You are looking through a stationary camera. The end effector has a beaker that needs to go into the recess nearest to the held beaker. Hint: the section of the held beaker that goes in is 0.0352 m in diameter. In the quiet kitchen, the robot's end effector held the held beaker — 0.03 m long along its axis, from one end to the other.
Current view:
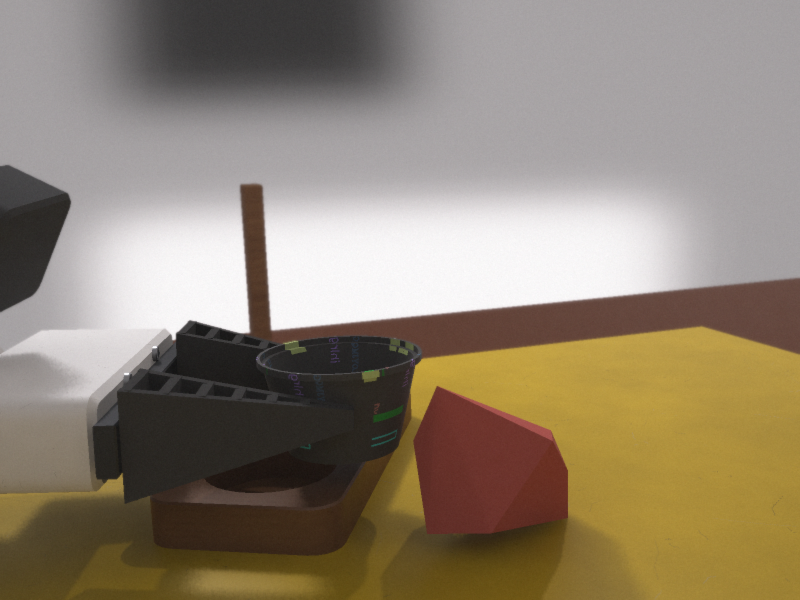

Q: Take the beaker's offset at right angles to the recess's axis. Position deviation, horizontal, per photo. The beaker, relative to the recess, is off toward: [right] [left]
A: Right
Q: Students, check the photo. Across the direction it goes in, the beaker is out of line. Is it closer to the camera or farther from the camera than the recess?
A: Closer
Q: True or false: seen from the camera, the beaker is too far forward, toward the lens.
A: True
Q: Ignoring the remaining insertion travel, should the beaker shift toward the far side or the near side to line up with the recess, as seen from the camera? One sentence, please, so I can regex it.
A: It should shift toward the far side.
